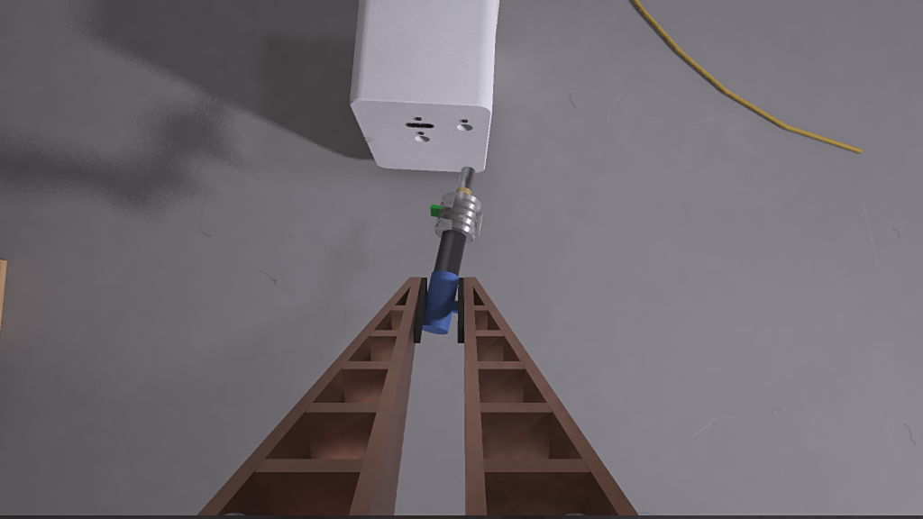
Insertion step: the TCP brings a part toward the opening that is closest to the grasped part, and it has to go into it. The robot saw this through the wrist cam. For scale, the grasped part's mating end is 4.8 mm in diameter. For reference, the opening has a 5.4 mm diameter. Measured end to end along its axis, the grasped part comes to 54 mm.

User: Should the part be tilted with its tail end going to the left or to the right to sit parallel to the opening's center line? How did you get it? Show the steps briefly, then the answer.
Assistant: Leading end at [468, 170]
50 mm back along its center line: [436, 318]
If it were straight, that would be at [460, 326]
The difference has a component of 23.9 px to the left
At about 3.39 px/mm, that's 23.9 / 3.39 = 7.1 mm
Its tail end leans asin(7.1 / 50) = 8° that way, so its leading end points to the right
Final answer: right
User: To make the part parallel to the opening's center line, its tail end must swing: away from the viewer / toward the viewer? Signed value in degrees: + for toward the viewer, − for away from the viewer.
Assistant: -12
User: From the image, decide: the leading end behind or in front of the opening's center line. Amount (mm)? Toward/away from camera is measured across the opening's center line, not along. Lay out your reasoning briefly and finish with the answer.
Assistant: Leading end at [468, 170], opening at [464, 127]
Gap along the axis ≈ 16.5 mm
Pushed straight in, it lands at [470, 122]
Its miss has a component of 5.7 px toward the viewer
Scale that way ≈ 1.28 px/mm
Offset = 5.7 / 1.28 = 4.5 mm
Final answer: 4.5 mm in front
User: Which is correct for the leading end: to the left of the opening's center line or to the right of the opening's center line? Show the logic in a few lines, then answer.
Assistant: Leading end at [468, 170], opening at [464, 127]
Gap along the axis ≈ 16.5 mm
Pushed straight in, it lands at [470, 122]
Its miss has a component of 5.8 px to the right
Scale that way ≈ 3.02 px/mm
Offset = 5.8 / 3.02 = 1.9 mm
Final answer: right
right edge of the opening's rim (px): [472, 128]
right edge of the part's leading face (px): [475, 171]
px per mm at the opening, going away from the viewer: 1.2
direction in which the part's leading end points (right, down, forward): [0.19, -0.91, 0.38]
